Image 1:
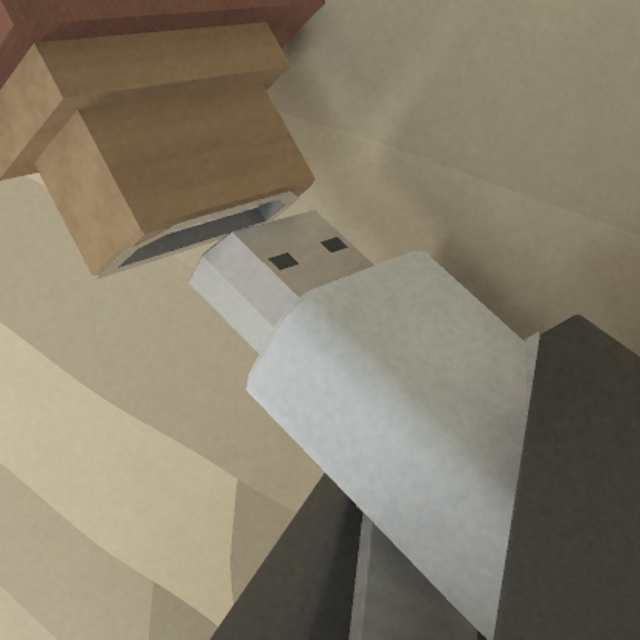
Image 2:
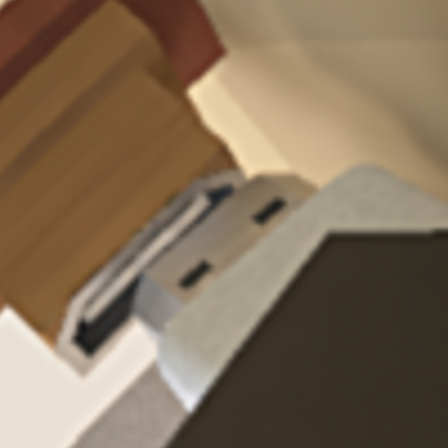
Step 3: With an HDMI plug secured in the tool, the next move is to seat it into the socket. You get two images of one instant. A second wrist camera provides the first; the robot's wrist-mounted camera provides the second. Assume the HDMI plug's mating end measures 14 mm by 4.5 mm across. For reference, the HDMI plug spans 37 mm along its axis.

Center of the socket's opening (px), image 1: (213, 228)
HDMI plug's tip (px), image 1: (262, 239)
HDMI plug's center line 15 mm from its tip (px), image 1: (392, 364)
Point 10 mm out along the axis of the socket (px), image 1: (273, 340)
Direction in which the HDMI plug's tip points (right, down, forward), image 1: [-0.73, -0.62, 0.30]
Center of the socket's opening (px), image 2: (153, 265)
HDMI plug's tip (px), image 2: (213, 243)
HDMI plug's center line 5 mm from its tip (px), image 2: (253, 272)
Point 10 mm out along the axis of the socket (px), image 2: (250, 358)
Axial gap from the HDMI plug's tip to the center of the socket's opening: 2.2 mm
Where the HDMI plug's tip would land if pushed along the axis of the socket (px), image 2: (193, 224)
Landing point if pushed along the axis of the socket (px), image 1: (249, 216)
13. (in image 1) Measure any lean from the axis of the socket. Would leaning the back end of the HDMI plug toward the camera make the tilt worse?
Yes
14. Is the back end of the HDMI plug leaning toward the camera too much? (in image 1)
Yes
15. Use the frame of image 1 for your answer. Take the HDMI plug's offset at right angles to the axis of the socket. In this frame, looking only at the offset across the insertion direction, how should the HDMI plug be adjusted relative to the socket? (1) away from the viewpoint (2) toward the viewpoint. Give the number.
2
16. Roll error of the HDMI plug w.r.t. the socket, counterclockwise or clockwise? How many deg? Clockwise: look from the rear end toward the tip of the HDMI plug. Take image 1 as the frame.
6 deg clockwise
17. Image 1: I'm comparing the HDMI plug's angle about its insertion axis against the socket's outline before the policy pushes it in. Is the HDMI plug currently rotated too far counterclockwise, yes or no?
No.
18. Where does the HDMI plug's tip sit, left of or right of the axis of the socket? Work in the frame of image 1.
Right
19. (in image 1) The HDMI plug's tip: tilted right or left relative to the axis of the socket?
Left
